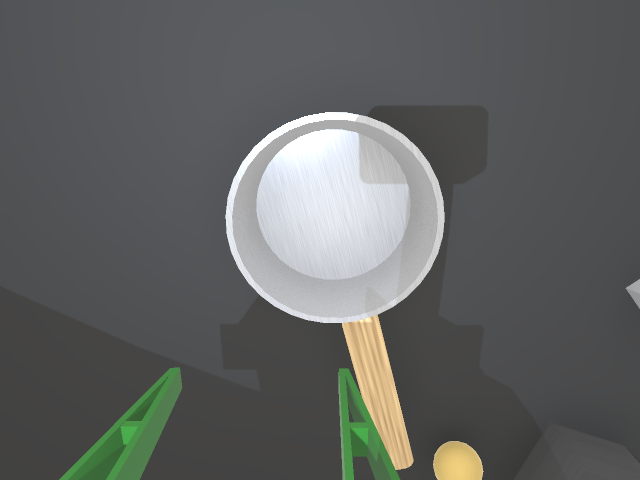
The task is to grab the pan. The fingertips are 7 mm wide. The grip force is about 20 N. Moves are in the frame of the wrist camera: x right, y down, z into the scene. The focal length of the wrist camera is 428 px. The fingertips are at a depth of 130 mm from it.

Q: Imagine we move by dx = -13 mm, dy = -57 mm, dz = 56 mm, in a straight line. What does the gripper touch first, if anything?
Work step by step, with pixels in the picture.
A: Path of the gripper's tip: [259, 378] to [247, 205]
Height above the table: 155 mm to 84 mm
Nothing is in the way.
Answer: Nothing

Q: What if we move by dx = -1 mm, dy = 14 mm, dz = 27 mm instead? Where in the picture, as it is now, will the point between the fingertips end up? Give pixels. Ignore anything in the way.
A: [268, 393]

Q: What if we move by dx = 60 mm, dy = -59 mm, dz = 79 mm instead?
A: [404, 204]

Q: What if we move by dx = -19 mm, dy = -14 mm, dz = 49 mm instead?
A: [231, 307]

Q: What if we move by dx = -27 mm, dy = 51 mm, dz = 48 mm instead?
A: [211, 463]

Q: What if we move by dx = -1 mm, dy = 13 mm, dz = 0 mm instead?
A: [257, 421]

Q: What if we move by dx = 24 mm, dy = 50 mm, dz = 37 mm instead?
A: [333, 475]

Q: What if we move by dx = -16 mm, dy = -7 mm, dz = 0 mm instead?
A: [208, 356]
